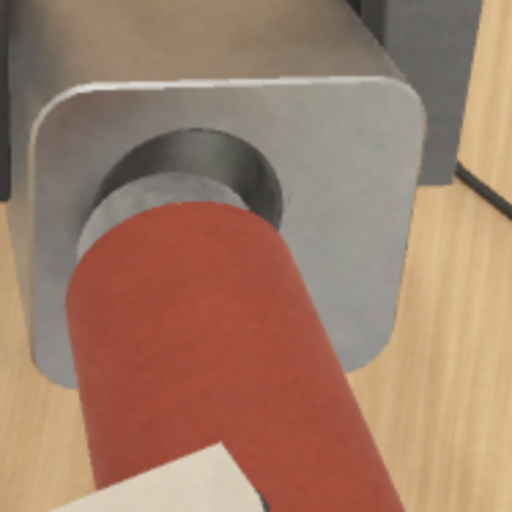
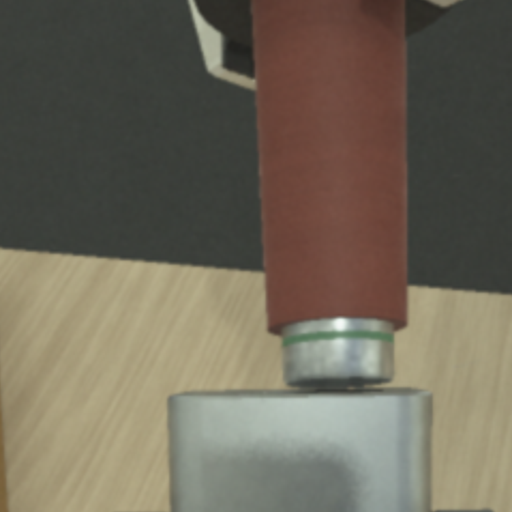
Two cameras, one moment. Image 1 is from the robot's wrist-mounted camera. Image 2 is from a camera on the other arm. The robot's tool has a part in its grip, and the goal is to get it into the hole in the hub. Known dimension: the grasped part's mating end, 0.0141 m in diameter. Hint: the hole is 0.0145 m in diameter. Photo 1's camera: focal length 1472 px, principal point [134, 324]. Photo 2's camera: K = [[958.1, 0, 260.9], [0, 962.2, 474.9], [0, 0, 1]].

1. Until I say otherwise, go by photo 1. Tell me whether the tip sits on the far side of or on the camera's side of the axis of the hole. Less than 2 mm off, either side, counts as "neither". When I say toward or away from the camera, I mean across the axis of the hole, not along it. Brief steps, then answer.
Photo 1: tip at [165, 242], hole at [187, 217]
Photo 2: tip at [338, 383], hole at [324, 391]
Let g be the gap along the axis, d the offset away from photo 1's camera, and s the offset to the right in photo 1
s ≈ -2.3 mm
In photo 1 it looks 1.2 mm out along the axis: 0.52 g + 0.86 d + 0.02 s = 1.2
In photo 2 it looks 1.0 mm out along the axis: 1.0 g + 0.02 d - 0.01 s = 1.0
Solving: g = 1.0 mm, d = 0.9 mm
=> neither
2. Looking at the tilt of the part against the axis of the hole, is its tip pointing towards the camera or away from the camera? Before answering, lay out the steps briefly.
Tip at [165, 242]
20 mm back along its center line: [217, 415]
If it were straight, that would be at [216, 388]
The difference has a component of 27.1 px away from the camera
At about 11.5 px/mm, that's 27.1 / 11.5 = 2.4 mm
Its tail end leans asin(2.4 / 20) = 7° that way, so its tip points towards the camera
=> Towards
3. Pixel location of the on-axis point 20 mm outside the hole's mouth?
[242, 359]
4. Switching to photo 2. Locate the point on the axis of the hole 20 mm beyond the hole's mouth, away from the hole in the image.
[322, 226]
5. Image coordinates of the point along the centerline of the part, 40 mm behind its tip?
[329, 66]
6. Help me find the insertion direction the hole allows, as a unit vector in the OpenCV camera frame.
[0.02, 0.99, 0.11]
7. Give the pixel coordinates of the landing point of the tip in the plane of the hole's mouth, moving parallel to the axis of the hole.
[338, 390]
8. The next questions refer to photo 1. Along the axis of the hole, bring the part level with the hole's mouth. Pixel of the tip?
[162, 236]
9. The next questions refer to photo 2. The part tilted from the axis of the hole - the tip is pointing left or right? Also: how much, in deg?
Right, 1°
